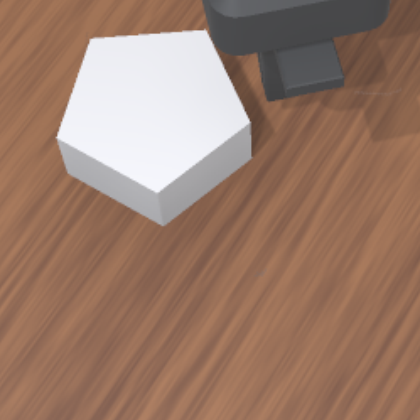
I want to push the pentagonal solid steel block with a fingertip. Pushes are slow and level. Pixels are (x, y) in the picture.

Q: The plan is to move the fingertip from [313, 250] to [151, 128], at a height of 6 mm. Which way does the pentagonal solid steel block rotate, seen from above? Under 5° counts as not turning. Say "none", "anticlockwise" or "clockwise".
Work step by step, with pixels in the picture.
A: In the picture, it goes mostly left.
The center of mass is at [155, 121]. Projected to the push's height, it's at [157, 131].
The push's line passes through the center of mass.
Pushing left, through the center of mass, slides it with almost no turn.
Answer: none
